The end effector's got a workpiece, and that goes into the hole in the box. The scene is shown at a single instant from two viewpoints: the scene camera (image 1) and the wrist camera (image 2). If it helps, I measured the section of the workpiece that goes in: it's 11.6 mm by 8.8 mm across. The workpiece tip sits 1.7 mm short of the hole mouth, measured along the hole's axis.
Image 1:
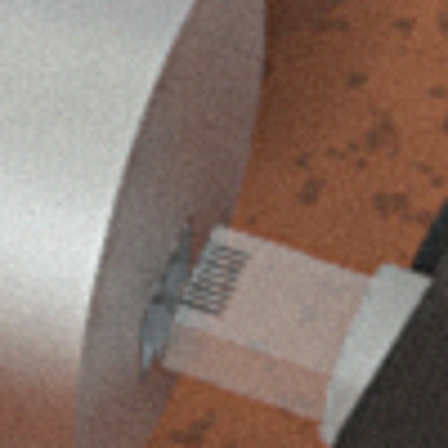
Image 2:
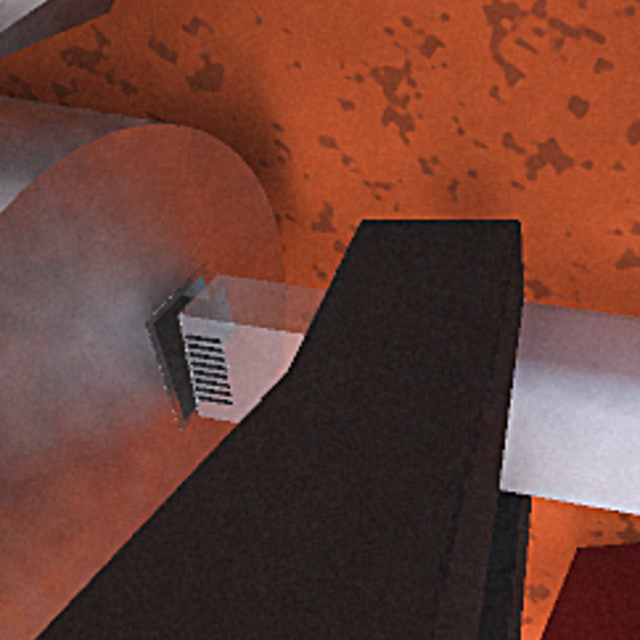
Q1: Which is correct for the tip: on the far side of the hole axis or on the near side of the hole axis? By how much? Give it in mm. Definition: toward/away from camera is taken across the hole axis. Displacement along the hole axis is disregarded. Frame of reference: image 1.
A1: 0 mm
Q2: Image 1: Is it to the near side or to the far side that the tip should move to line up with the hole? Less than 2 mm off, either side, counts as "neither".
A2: neither
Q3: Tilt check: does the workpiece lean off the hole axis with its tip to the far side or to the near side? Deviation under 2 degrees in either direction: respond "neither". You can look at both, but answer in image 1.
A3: near side
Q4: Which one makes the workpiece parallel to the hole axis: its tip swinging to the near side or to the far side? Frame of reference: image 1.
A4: far side
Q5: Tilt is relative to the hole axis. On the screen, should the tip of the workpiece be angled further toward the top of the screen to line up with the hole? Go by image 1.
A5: No
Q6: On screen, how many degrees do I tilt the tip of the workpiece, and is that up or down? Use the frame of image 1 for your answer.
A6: 3.3°, down
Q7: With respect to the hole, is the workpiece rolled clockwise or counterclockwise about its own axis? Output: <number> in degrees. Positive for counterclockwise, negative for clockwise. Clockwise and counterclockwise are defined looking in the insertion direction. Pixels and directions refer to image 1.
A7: -5.4
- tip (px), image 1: (188, 294)
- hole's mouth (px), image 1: (166, 297)
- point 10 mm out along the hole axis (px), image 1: (274, 328)
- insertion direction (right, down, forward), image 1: [-0.93, -0.27, 0.25]
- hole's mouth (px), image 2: (193, 348)
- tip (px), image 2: (206, 344)
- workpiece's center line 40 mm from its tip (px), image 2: (622, 411)
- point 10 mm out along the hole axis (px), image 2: (285, 368)
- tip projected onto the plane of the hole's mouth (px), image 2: (190, 340)
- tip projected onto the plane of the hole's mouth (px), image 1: (169, 289)
